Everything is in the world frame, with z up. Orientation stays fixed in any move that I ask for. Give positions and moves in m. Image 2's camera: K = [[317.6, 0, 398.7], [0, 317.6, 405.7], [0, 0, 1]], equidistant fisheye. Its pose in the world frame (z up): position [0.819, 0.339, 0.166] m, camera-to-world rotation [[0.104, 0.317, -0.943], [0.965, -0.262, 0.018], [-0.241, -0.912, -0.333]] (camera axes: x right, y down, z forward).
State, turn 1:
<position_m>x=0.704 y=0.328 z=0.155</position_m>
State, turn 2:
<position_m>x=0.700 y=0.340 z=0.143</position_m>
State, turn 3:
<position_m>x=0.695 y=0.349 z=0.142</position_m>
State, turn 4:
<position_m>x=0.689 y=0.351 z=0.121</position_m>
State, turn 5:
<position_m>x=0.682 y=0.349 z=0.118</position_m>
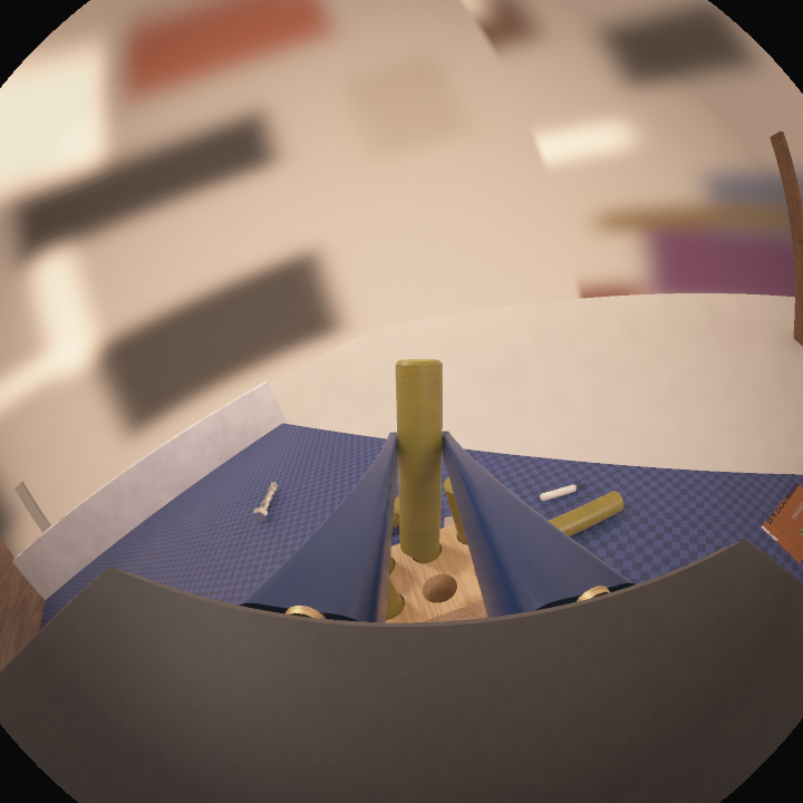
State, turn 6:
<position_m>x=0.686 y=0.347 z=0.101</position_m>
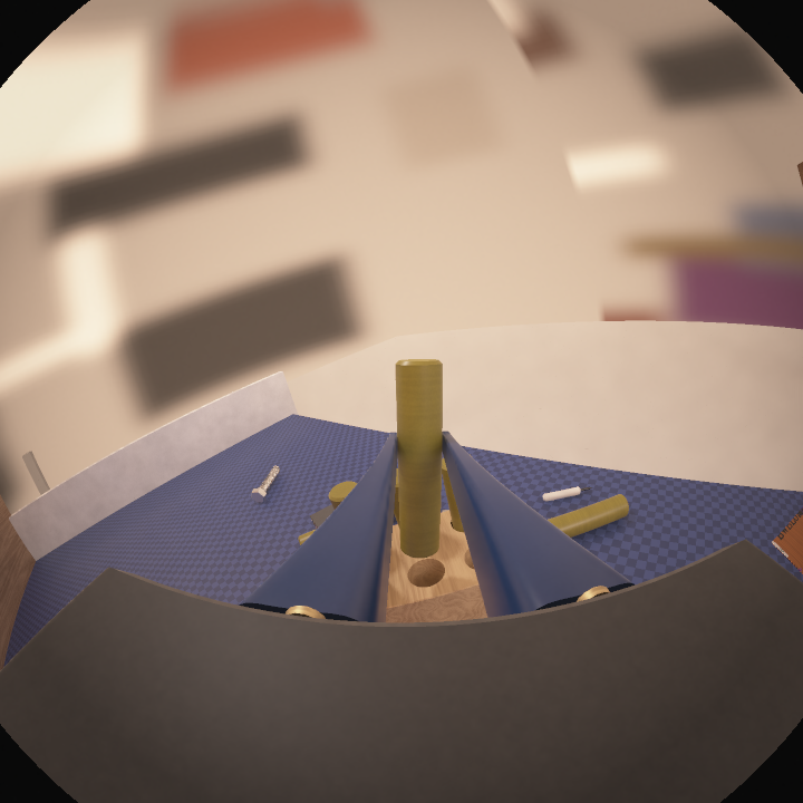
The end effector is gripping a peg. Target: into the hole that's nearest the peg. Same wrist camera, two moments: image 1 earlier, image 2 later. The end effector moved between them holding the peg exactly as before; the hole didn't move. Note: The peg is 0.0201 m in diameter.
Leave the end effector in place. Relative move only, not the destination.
x=0.000 y=0.000 z=0.000
